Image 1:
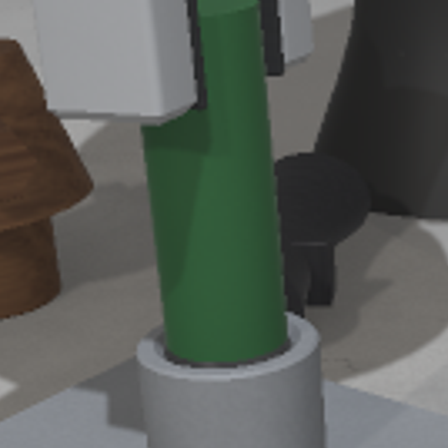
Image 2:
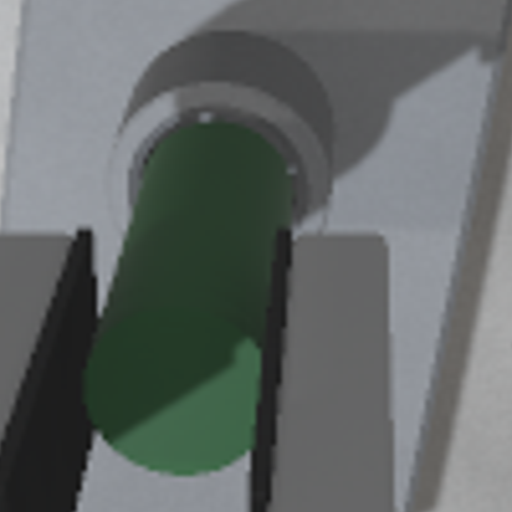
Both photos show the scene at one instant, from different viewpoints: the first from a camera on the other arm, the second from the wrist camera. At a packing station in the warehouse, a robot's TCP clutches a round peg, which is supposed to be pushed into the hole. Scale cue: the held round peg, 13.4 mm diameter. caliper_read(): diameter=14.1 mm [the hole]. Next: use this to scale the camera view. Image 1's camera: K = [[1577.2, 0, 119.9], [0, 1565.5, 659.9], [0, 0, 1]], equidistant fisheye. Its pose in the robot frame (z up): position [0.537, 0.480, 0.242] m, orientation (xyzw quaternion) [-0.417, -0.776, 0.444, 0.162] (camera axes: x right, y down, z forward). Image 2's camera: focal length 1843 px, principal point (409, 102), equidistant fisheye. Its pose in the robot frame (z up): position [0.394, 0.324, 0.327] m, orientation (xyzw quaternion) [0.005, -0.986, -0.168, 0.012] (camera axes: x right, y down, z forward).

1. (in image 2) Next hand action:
It's lined up and straight, so slide it straight in.
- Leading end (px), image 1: (227, 338)
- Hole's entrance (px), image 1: (227, 339)
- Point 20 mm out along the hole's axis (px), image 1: (209, 166)
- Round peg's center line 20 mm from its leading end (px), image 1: (209, 165)
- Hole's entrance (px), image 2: (217, 191)
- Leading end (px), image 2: (217, 192)
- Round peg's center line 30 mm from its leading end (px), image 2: (187, 346)
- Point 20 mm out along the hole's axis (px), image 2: (198, 287)
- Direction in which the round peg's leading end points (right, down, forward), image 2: [-0.02, -0.33, 0.94]
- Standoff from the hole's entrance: 0.1 mm
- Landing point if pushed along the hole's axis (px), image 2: (217, 191)
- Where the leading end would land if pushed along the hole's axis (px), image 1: (227, 339)
